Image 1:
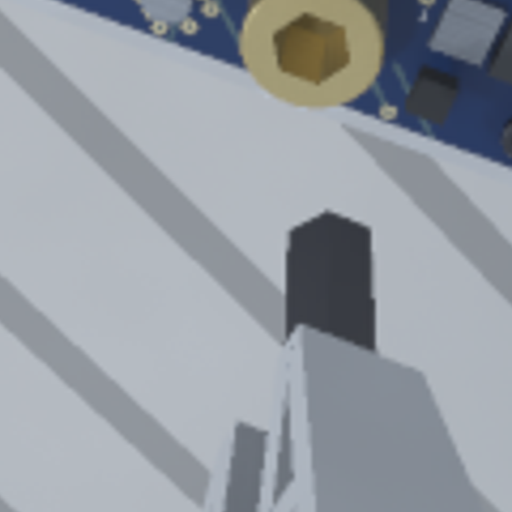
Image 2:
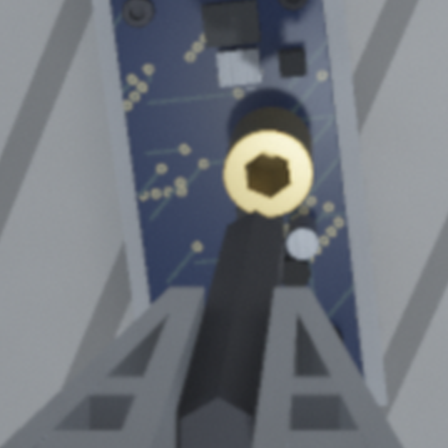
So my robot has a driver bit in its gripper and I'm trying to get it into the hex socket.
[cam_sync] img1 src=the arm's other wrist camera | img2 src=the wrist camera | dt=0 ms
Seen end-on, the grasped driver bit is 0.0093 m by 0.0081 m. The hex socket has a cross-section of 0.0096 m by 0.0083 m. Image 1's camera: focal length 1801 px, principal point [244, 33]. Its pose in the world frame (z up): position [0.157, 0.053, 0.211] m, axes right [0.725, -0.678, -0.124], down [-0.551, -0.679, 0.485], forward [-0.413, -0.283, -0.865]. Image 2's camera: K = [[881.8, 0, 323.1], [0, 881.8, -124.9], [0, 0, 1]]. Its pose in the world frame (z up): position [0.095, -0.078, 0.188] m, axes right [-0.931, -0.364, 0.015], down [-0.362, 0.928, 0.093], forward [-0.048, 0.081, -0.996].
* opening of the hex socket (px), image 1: [311, 49]
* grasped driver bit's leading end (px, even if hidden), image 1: [330, 245]
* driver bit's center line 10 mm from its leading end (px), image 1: [331, 310]
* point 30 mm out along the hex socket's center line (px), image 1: [283, 197]
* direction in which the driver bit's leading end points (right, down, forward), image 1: [0.03, -0.51, 0.86]
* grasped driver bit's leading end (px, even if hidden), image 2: [255, 239]
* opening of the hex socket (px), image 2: [268, 174]
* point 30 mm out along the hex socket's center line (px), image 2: [258, 261]
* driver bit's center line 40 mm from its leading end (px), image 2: [224, 409]
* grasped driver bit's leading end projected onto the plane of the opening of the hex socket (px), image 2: [267, 144]
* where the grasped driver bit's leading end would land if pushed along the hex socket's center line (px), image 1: [355, 69]
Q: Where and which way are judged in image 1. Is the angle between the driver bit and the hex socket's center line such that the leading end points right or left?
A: left
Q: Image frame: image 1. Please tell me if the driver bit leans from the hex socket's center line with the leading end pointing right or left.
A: left
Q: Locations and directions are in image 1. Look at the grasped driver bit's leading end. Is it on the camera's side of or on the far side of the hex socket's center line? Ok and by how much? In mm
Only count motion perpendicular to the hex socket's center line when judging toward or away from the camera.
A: far side, 1.7 mm
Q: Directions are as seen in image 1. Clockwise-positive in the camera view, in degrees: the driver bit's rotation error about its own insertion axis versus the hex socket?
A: 6°
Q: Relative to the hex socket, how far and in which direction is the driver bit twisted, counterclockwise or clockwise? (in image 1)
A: It's twisted 6° clockwise.
